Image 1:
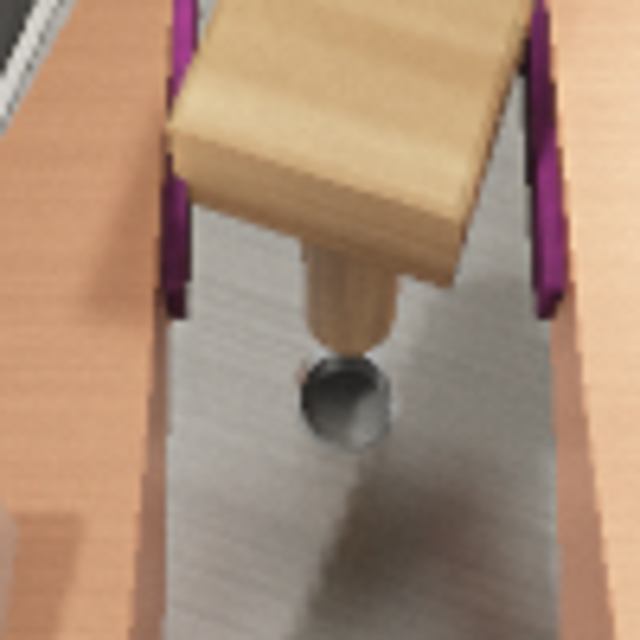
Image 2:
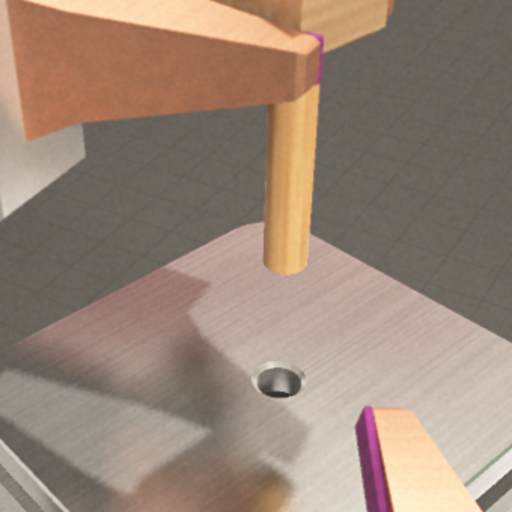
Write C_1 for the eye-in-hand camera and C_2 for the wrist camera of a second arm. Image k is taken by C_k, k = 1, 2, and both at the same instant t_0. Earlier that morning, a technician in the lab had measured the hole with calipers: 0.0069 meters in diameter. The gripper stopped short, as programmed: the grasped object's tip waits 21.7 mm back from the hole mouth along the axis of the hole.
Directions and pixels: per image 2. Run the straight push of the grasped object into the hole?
Yes. It's lined up and straight, so push it straight in.
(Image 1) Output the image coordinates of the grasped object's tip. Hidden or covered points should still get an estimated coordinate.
[349, 310]
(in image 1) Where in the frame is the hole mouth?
[346, 396]
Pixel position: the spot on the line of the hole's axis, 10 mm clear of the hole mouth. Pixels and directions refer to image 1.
[347, 359]
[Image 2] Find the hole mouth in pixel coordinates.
[279, 379]
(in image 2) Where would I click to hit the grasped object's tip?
[284, 263]
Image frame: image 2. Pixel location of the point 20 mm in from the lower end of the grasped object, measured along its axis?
[291, 132]
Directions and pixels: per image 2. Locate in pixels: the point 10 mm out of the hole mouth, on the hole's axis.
[281, 328]
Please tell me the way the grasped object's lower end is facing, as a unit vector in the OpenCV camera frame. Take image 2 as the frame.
[0.05, 0.80, 0.59]
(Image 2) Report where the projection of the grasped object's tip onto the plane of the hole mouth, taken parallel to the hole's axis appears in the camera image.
[279, 379]
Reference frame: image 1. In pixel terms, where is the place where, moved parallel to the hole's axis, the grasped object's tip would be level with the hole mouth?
[346, 396]
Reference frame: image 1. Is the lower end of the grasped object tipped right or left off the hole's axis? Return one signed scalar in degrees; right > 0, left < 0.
0.0
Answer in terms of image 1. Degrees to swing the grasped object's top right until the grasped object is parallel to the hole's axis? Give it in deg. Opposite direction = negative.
0.0
